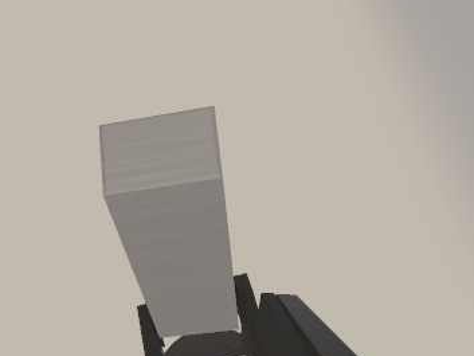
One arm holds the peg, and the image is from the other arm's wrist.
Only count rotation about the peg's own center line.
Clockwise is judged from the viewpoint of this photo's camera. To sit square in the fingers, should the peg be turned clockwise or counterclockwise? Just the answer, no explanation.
Counterclockwise
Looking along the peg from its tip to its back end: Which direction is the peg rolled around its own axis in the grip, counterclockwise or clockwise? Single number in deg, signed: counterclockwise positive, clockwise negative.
-11.2
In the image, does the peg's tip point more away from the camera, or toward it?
Toward
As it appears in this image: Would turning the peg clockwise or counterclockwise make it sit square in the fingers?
Counterclockwise
